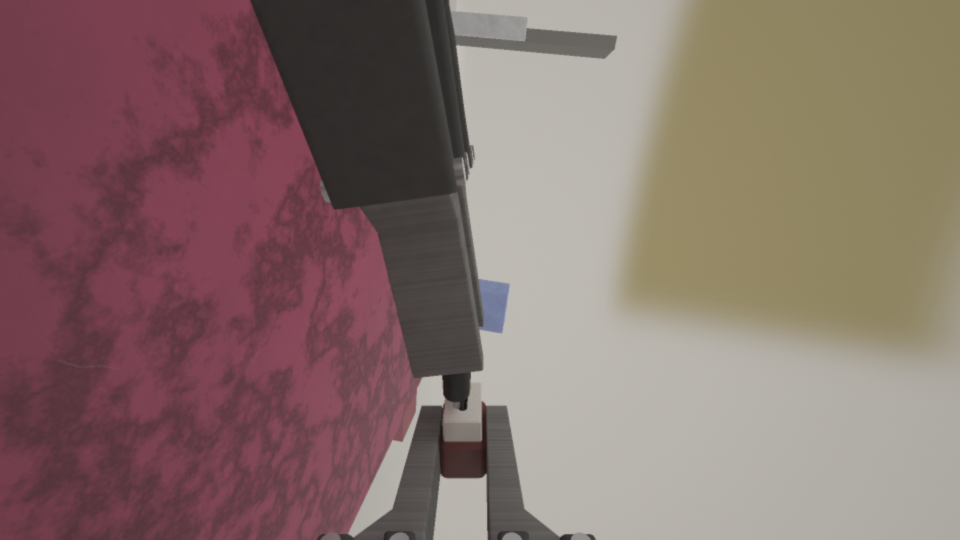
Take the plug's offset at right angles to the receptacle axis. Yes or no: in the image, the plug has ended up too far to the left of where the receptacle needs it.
Yes
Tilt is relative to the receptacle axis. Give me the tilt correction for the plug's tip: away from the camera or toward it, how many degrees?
Toward the camera, 7.6°
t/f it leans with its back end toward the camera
true
